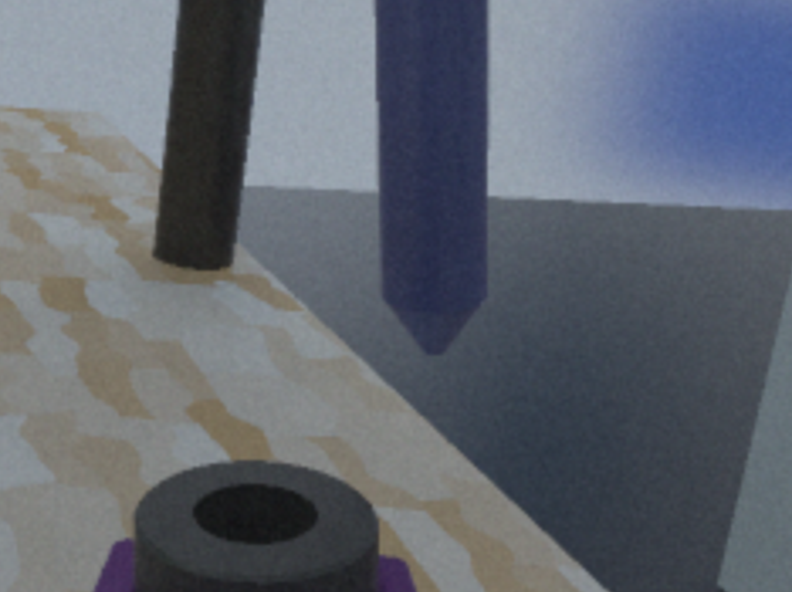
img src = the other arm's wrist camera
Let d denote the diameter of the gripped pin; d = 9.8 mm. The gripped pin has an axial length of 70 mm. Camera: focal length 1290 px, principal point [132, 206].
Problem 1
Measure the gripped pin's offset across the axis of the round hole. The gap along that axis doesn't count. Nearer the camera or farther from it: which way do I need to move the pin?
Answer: Nearer the camera.
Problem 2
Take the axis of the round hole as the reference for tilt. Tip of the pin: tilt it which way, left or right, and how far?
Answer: 3° to the left
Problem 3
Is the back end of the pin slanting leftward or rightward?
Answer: It slants leftward.
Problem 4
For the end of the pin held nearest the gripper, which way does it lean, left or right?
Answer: left
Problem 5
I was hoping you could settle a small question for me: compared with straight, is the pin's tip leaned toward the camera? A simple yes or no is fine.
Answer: No
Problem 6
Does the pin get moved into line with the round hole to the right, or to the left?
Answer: left
